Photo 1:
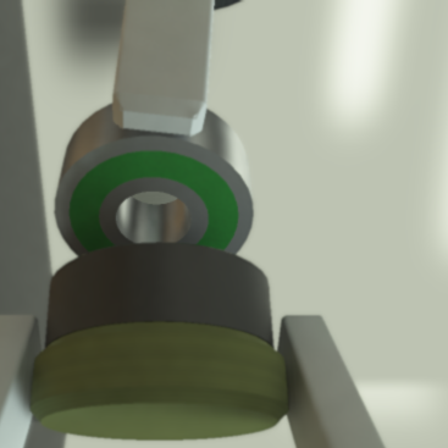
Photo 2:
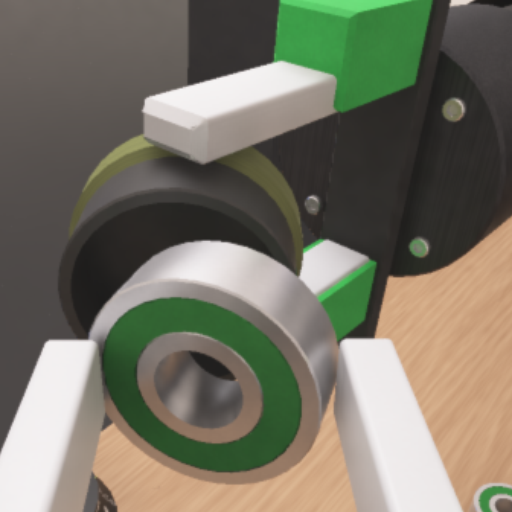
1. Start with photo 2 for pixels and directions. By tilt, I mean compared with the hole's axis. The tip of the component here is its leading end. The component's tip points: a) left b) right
b

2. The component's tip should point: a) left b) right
a

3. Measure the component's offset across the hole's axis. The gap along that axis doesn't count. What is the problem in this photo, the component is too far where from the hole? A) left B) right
B

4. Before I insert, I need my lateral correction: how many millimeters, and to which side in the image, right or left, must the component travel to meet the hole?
8.3 mm, left

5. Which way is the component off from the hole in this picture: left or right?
right
